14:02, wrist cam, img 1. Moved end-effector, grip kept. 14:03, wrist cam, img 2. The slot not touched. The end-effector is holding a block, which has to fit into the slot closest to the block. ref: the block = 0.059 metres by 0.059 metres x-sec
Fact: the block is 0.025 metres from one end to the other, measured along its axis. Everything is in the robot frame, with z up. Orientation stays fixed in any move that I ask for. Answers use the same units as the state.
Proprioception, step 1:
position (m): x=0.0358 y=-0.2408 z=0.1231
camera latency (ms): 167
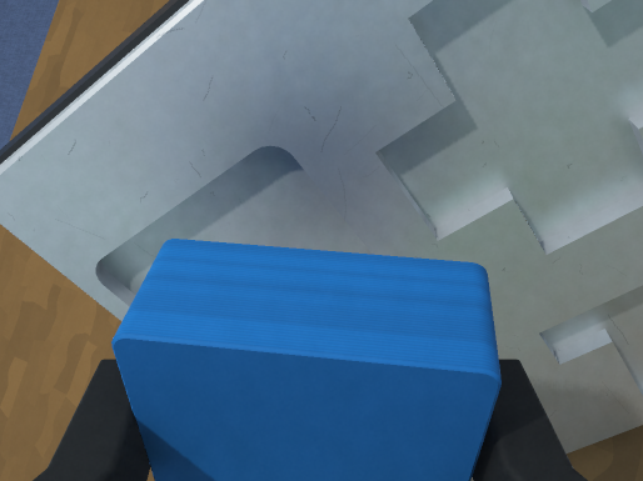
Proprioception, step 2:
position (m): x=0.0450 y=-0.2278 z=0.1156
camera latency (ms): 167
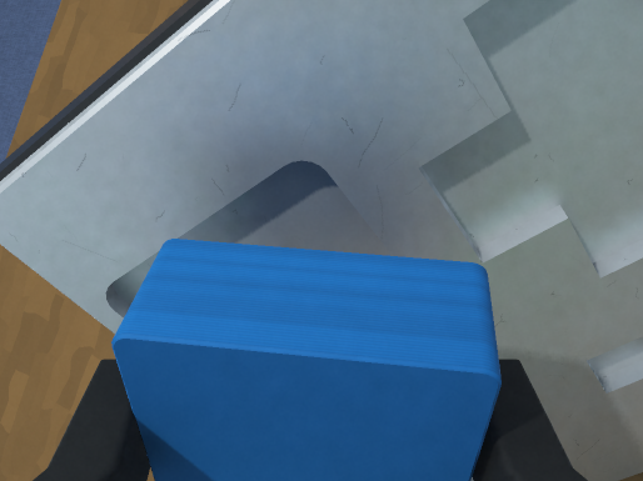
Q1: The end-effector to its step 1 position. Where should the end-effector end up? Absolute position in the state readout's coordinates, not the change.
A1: x=0.0358 y=-0.2408 z=0.1231
